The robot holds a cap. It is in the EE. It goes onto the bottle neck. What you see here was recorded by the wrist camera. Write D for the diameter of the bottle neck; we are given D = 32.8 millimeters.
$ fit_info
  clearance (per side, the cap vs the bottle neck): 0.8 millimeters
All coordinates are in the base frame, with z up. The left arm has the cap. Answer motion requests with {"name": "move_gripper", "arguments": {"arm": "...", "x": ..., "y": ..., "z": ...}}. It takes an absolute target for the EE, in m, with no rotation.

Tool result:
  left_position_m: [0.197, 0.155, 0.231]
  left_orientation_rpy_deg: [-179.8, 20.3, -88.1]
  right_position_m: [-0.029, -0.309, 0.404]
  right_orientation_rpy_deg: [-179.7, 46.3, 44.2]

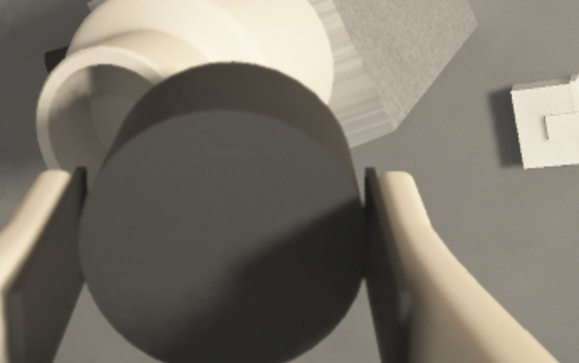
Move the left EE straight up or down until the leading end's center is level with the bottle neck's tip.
{"name": "move_gripper", "arguments": {"arm": "left", "x": 0.197, "y": 0.155, "z": 0.216}}
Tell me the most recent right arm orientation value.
[-179.7, 46.3, 44.2]
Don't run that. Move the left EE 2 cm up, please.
{"name": "move_gripper", "arguments": {"arm": "left", "x": 0.197, "y": 0.155, "z": 0.251}}
